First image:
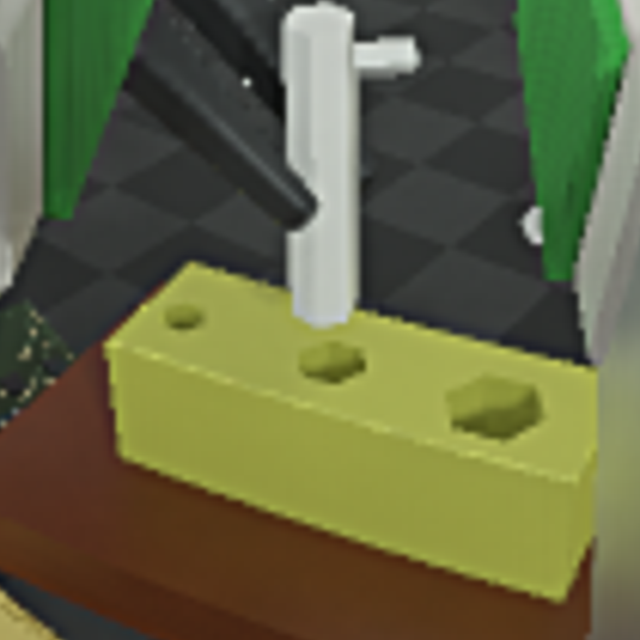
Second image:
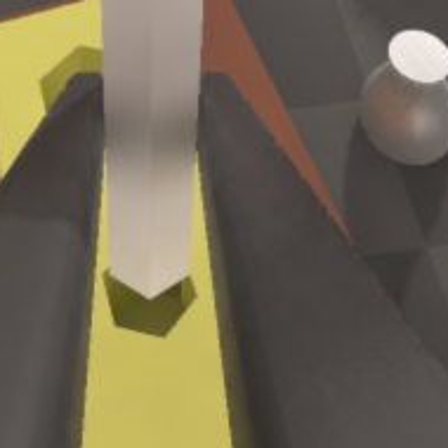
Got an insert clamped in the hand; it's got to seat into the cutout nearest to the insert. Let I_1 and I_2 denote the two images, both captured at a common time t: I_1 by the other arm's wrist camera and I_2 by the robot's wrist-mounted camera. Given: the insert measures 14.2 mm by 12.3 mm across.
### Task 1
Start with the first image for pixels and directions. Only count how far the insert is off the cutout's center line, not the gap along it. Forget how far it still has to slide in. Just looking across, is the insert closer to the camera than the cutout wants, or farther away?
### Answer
farther away
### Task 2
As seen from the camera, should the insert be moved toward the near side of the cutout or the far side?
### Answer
near
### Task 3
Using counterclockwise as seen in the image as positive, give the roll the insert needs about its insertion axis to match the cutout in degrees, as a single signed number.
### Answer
17
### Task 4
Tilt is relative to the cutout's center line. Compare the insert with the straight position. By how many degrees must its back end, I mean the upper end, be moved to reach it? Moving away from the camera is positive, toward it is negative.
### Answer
+3°
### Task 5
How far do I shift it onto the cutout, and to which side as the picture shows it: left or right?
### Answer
1.6 mm to the right
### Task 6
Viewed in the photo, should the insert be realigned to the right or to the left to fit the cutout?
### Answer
Right
